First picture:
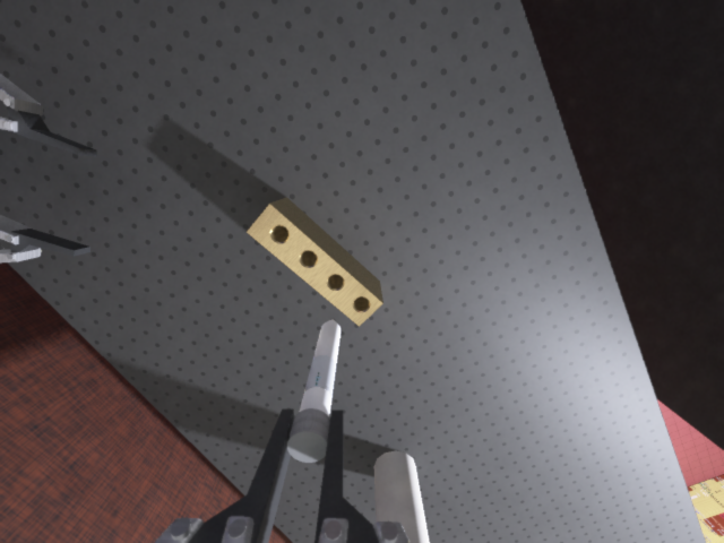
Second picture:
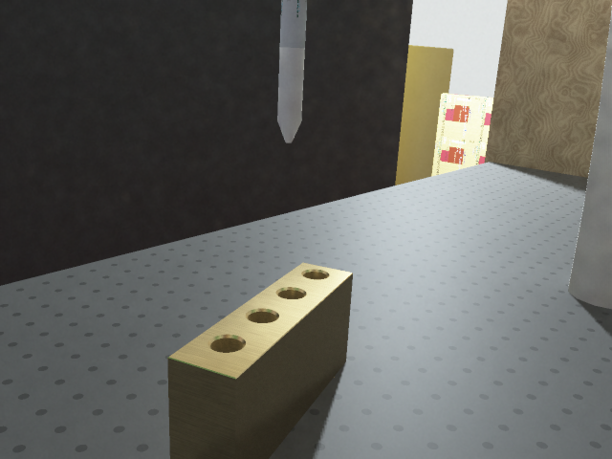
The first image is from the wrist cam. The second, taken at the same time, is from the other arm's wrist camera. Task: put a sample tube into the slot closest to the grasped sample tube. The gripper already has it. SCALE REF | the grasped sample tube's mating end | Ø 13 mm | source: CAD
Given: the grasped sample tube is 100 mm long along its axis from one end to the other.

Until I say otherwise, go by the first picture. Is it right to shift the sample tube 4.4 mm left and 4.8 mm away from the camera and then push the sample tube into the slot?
Yes. It's already straight, so go ahead.
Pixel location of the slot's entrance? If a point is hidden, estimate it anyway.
(335, 282)
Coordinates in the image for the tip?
(332, 321)
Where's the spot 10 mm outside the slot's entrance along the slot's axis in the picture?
(334, 286)
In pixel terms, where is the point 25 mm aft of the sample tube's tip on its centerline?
(328, 341)
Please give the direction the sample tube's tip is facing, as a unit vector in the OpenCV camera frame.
[0.00, -0.32, 0.95]
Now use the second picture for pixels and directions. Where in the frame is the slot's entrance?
(291, 293)
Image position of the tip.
(288, 142)
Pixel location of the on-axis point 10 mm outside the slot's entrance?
(292, 277)
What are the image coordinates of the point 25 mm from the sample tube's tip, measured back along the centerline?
(290, 95)
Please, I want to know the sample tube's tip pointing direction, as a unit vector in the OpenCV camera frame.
[-0.05, 0.95, 0.29]
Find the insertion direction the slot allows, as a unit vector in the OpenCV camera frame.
[-0.05, 0.95, 0.29]
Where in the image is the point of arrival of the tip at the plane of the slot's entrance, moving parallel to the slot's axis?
(282, 290)
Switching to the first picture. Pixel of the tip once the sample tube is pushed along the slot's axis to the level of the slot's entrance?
(340, 278)
